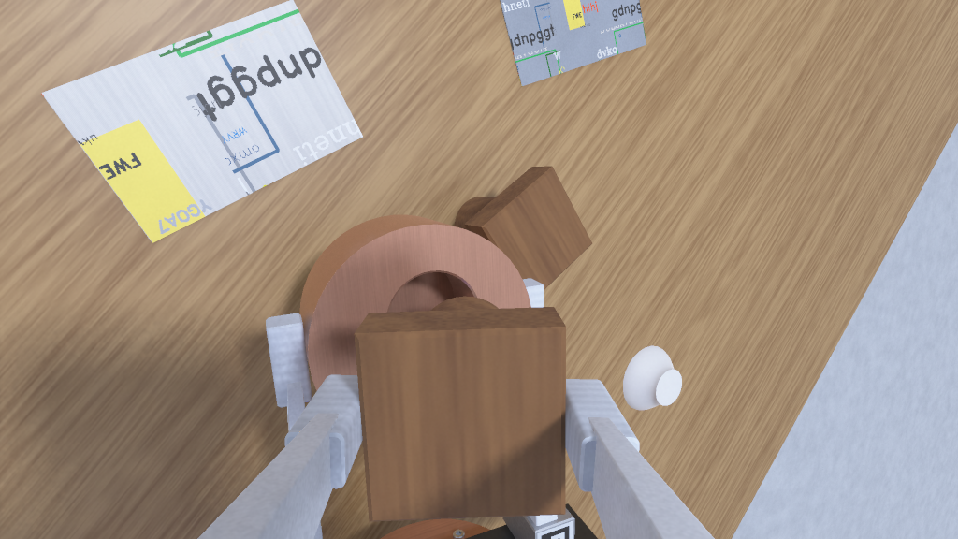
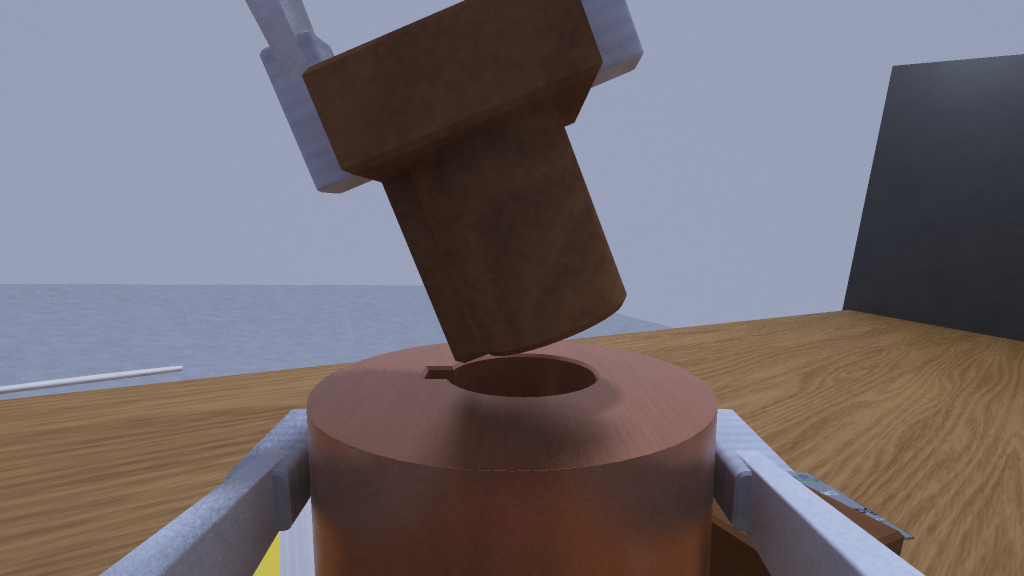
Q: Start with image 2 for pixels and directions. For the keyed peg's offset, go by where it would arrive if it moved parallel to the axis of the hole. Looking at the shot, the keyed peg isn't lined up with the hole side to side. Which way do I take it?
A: Left
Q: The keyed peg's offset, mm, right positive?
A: 6.0 mm
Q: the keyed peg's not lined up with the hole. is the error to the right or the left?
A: to the right
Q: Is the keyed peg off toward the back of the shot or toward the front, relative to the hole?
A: Toward the front
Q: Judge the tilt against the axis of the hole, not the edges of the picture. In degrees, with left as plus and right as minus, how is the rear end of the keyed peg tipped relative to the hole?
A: +21°
